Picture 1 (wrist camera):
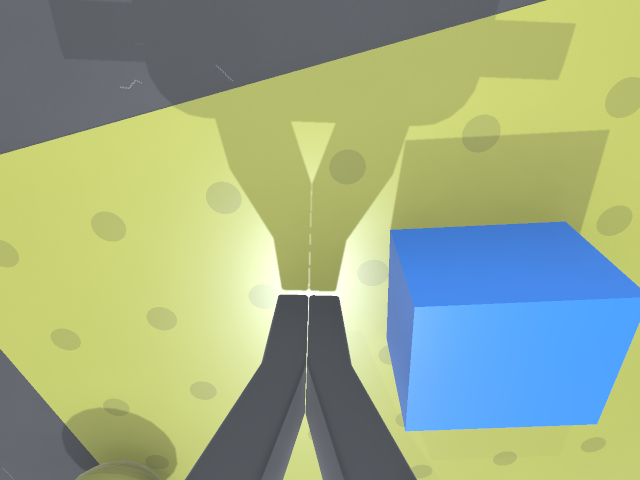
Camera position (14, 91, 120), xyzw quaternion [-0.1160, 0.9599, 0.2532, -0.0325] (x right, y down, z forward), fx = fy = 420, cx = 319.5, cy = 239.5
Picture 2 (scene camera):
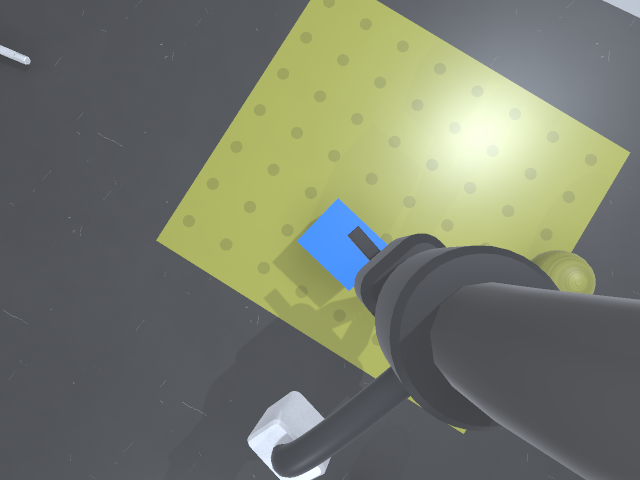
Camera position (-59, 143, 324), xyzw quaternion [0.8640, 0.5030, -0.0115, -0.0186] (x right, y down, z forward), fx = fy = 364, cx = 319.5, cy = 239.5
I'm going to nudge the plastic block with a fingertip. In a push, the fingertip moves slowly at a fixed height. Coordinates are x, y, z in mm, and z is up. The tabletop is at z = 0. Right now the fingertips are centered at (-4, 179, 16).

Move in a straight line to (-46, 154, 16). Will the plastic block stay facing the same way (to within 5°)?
No.

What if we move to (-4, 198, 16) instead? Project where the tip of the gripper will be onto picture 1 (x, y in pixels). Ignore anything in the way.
(295, 362)

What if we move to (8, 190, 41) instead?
(256, 401)
